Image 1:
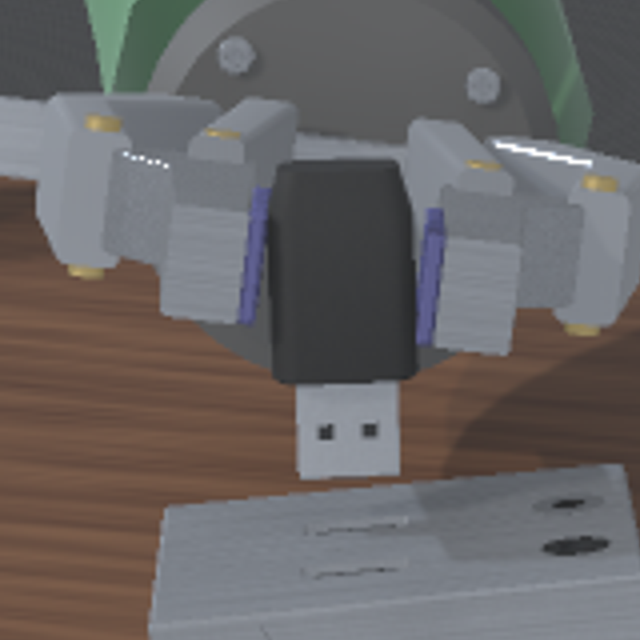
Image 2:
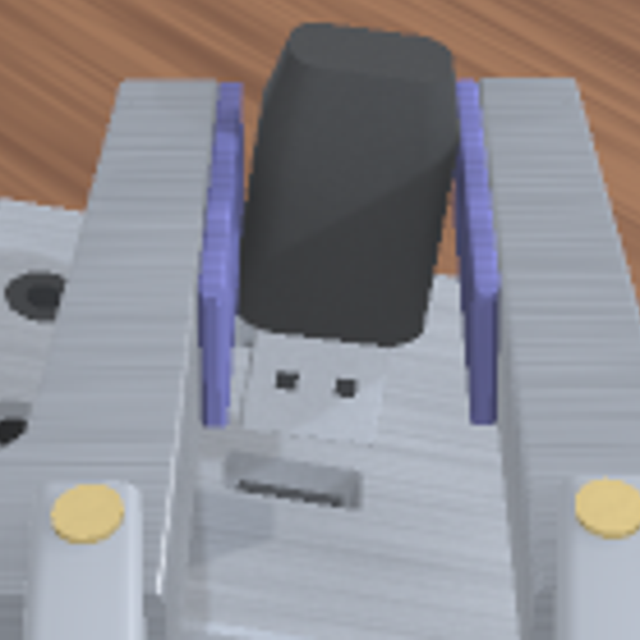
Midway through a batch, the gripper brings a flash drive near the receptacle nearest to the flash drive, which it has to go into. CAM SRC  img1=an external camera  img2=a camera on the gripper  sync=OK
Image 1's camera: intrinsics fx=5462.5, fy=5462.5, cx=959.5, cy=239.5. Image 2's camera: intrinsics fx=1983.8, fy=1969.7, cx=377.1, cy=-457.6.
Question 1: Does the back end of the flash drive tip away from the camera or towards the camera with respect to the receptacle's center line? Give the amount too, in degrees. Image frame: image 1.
0°
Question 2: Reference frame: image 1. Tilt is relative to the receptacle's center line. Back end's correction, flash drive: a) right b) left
b
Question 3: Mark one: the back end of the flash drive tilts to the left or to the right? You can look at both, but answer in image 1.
right
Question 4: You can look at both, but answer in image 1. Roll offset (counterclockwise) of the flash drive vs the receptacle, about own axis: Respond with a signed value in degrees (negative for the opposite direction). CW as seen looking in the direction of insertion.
0
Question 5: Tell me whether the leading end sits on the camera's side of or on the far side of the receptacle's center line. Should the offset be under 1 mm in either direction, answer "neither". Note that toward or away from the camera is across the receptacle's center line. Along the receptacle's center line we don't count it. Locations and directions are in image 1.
neither
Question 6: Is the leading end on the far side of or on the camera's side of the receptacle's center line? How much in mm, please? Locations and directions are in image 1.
0 mm
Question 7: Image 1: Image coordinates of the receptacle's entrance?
(355, 525)
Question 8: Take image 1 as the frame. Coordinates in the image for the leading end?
(350, 473)
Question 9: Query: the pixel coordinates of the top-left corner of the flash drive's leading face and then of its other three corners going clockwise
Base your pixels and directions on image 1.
(299, 471), (400, 467), (400, 476), (299, 480)
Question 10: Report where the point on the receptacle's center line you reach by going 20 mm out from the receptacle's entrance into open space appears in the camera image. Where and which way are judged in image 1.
(339, 362)
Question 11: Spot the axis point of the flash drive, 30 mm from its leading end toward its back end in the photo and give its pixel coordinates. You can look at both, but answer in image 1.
(340, 227)
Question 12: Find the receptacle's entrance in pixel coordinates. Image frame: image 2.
(292, 479)
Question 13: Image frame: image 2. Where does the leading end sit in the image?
(306, 422)
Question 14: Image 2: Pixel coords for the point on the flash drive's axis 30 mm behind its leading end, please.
(358, 128)
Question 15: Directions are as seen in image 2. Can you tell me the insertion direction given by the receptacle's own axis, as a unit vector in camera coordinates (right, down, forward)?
[-0.21, 0.95, 0.23]
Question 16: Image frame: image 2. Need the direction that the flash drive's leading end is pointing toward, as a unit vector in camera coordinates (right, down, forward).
[-0.16, 0.96, 0.23]
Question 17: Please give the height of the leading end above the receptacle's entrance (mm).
6 mm
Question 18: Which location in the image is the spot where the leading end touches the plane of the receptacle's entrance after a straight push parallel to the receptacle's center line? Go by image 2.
(292, 480)
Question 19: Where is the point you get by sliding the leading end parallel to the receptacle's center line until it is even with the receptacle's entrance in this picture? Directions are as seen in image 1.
(355, 524)
